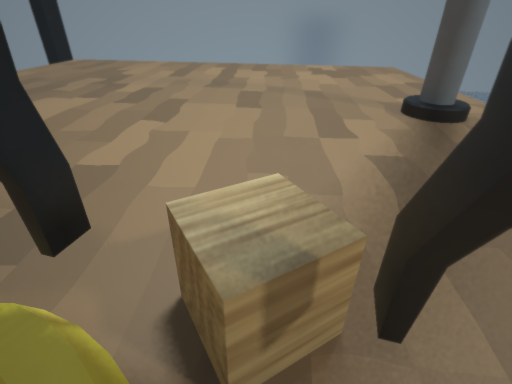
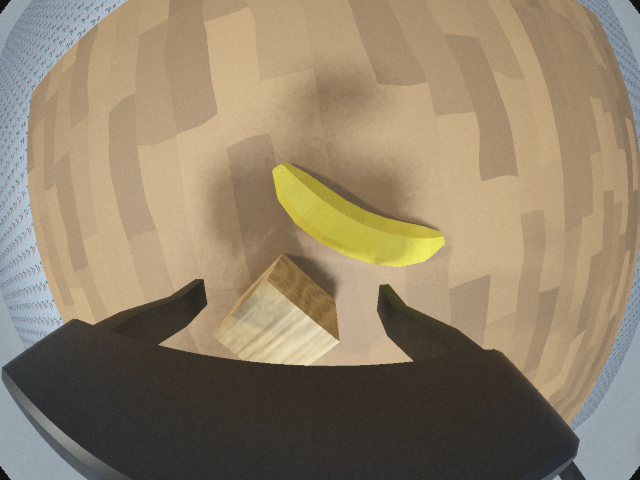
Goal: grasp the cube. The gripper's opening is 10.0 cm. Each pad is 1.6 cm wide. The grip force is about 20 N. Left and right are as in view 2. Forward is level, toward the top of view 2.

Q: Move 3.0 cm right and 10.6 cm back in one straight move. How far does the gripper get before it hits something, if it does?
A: About 1.8 cm

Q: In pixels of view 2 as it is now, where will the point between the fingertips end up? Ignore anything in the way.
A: [336, 416]

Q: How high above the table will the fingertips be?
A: 5.2 cm

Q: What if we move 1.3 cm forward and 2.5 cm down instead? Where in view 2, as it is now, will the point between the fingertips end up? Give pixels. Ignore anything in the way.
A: [292, 261]

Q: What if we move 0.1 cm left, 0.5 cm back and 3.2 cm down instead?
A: [293, 283]

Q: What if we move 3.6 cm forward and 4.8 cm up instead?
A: [262, 258]

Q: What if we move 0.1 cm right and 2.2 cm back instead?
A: [291, 330]

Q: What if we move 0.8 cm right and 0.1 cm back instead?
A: [302, 299]

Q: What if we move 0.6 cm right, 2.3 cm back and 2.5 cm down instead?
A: [303, 312]
